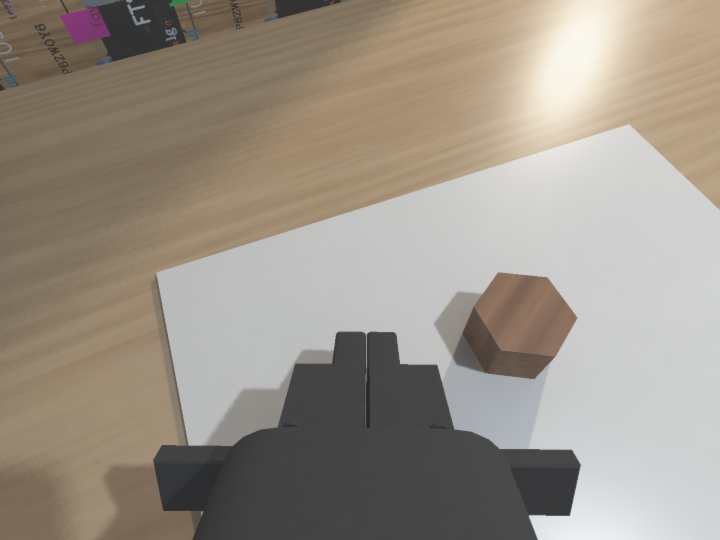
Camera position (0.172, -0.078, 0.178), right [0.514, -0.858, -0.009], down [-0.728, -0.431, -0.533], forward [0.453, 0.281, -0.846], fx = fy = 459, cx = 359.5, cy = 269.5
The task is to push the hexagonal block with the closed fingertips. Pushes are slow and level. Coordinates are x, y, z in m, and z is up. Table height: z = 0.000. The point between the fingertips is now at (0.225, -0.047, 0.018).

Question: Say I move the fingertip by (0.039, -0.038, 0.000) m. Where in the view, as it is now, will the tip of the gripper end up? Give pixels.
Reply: (502, 322)

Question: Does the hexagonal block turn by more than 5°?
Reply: No.

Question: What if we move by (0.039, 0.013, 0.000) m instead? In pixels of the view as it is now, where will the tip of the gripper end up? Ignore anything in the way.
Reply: (386, 265)

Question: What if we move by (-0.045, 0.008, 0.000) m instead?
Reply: (274, 457)

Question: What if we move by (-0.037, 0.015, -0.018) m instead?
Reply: (280, 437)

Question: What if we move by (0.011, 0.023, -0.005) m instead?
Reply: (330, 311)
